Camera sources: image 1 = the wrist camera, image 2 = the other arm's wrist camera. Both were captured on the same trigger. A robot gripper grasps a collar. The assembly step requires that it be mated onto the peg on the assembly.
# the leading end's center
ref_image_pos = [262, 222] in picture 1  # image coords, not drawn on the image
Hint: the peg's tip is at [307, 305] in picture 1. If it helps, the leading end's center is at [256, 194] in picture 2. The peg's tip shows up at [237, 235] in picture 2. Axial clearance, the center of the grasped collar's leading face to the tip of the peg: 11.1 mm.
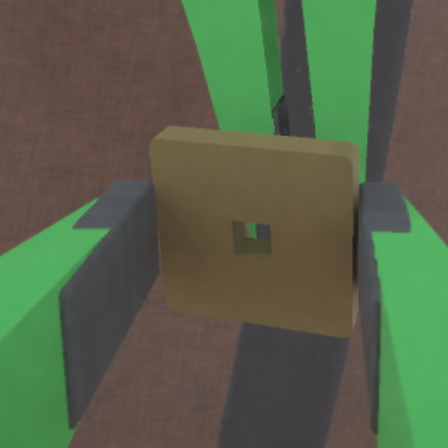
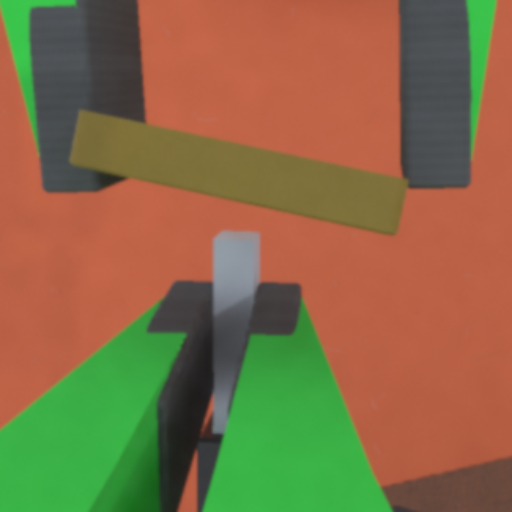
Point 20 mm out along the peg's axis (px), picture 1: [298, 365]
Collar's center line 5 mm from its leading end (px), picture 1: [254, 236]
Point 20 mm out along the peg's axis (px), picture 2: [238, 119]
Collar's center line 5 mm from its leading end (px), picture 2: [263, 157]
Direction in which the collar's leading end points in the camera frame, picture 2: [-0.21, 0.98, 0.03]
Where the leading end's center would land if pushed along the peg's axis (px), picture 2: [255, 274]
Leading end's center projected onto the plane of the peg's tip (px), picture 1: [270, 199]

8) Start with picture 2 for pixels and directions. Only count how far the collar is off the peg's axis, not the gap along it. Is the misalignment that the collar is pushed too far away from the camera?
No

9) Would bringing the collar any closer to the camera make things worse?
Yes

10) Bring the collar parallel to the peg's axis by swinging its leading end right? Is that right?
Yes

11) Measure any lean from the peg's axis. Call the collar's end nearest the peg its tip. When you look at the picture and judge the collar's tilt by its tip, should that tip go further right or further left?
The tip should go further right.

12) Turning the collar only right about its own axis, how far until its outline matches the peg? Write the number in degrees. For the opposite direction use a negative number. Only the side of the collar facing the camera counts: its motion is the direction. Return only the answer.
1

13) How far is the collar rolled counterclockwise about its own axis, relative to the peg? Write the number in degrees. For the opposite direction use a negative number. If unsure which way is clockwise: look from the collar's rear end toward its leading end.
-1

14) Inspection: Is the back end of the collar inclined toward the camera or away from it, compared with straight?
The back end is inclined 5° away from the camera.
